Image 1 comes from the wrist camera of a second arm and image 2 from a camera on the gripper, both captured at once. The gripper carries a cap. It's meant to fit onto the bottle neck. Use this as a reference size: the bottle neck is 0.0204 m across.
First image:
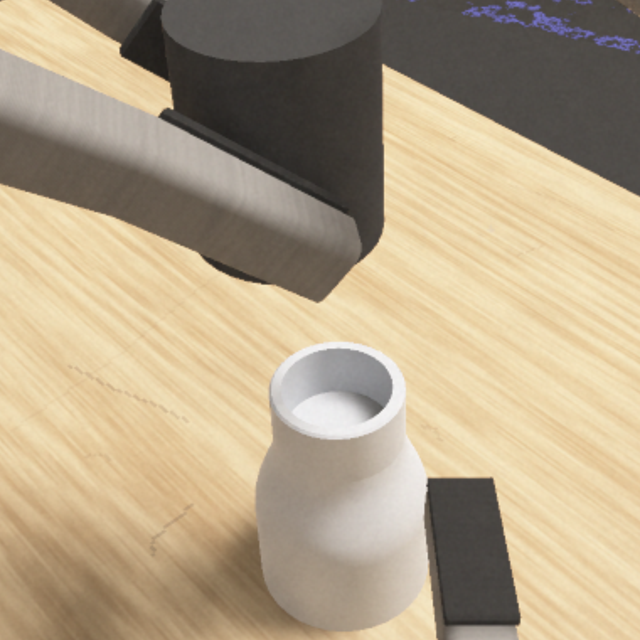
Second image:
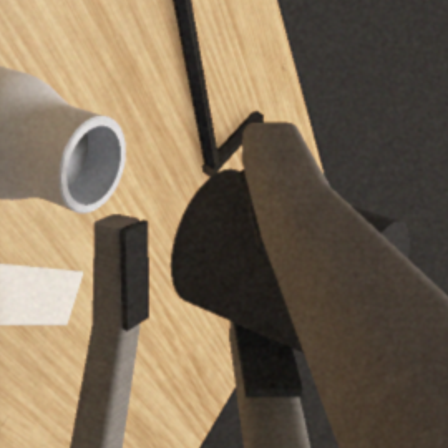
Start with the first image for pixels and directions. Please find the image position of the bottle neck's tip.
[336, 386]

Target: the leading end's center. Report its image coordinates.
[287, 224]

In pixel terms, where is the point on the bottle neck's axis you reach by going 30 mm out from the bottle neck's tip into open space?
[329, 226]

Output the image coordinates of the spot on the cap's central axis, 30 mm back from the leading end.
[271, 16]

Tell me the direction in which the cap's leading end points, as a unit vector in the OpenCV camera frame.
[0.05, 0.78, 0.62]

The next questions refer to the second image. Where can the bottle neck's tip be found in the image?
[94, 165]

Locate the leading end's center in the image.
[211, 236]

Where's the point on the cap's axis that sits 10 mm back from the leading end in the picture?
[259, 254]

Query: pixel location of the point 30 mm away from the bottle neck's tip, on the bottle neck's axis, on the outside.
[217, 208]

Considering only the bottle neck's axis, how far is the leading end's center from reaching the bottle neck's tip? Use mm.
32.9 mm

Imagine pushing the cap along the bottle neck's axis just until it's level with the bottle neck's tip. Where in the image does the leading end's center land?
[76, 185]

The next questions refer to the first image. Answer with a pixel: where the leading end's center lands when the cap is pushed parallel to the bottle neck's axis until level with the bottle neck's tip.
[300, 402]

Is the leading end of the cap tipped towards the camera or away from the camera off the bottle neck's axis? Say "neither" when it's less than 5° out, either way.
neither

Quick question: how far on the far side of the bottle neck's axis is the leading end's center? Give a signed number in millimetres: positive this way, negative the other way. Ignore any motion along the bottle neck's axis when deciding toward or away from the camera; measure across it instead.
-2.9
